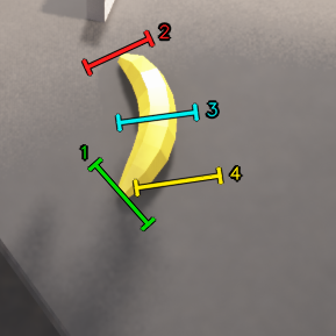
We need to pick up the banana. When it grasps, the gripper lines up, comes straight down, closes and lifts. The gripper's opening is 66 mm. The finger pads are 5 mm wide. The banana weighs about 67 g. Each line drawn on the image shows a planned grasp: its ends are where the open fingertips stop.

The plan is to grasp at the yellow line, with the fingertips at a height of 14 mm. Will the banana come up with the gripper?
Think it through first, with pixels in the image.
Open fingertips: (136, 187) and (219, 175)
Way in: a finger hits the banana at (133, 183).
Answer: No.
